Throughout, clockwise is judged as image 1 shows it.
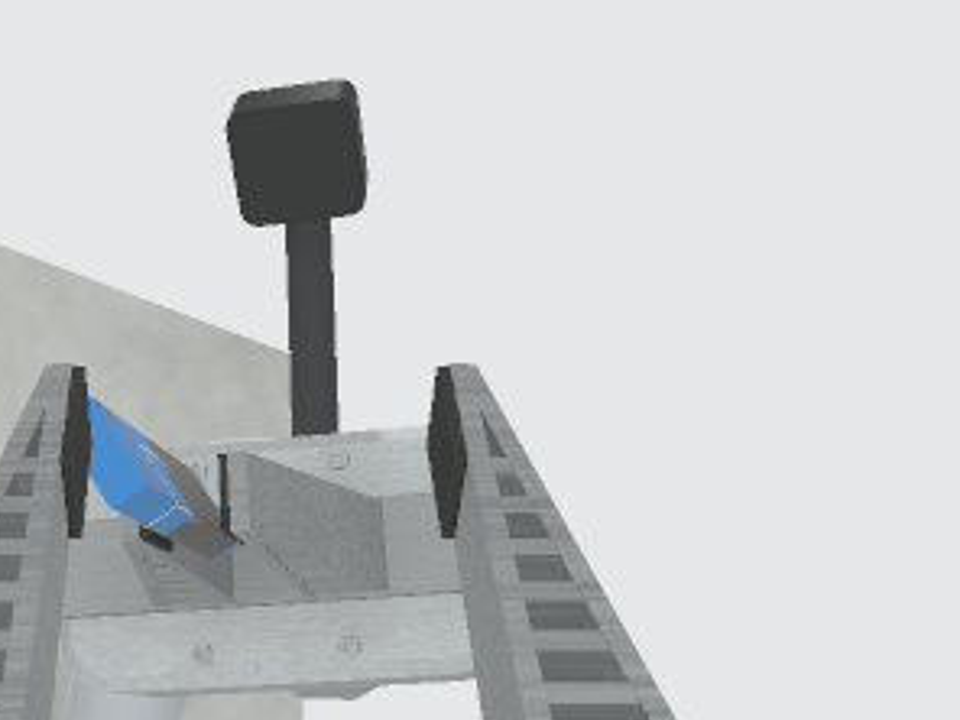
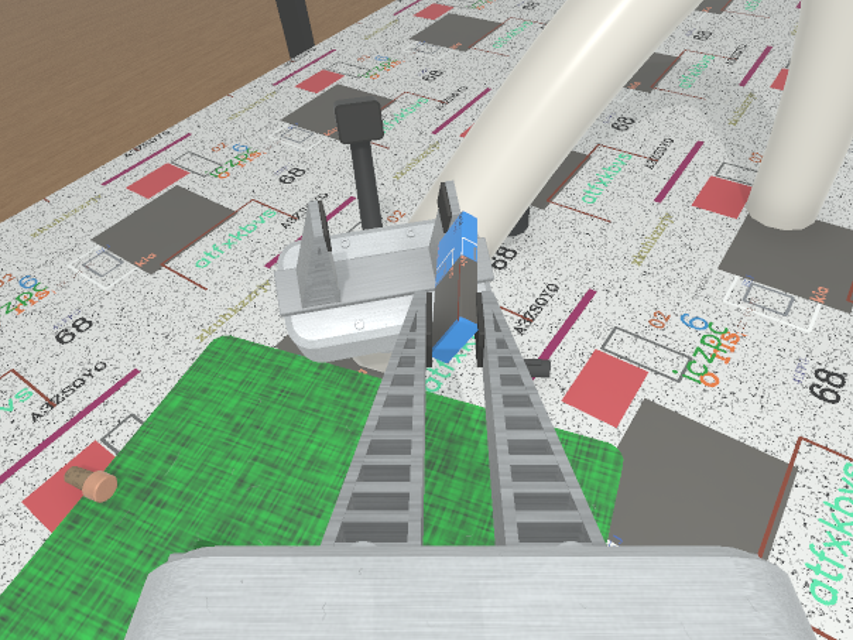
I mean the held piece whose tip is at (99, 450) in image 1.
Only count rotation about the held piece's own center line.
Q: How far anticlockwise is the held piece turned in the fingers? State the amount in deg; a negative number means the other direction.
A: 30.4
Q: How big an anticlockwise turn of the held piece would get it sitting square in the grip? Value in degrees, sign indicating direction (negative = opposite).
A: -30.4
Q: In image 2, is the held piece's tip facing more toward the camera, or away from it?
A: Away
